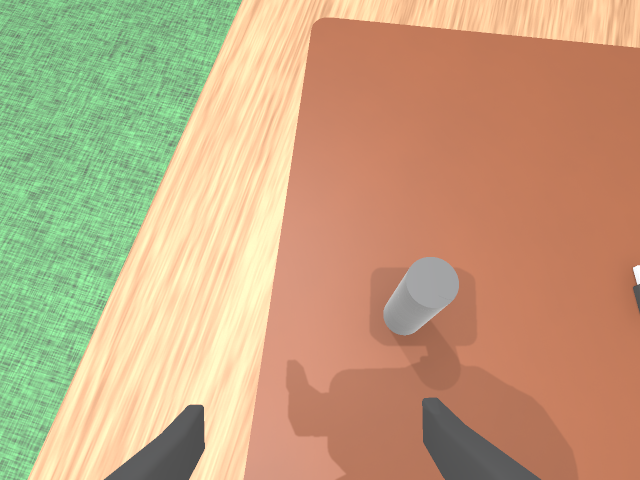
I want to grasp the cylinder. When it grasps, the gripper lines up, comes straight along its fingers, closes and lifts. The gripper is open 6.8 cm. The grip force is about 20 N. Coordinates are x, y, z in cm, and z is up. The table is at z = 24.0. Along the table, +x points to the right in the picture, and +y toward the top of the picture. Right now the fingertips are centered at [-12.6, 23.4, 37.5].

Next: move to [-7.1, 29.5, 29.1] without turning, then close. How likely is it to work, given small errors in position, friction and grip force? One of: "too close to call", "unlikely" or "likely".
likely

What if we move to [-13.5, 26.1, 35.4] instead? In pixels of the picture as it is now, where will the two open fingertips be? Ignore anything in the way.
[196, 347] and [381, 342]

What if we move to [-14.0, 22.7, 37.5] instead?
[156, 451] and [378, 444]

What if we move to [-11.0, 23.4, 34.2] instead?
[265, 426] and [446, 420]

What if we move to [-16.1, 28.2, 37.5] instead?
[115, 276] and [313, 271]

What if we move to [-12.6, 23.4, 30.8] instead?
[236, 424] and [390, 420]

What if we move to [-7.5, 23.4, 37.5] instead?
[369, 428] and [585, 421]
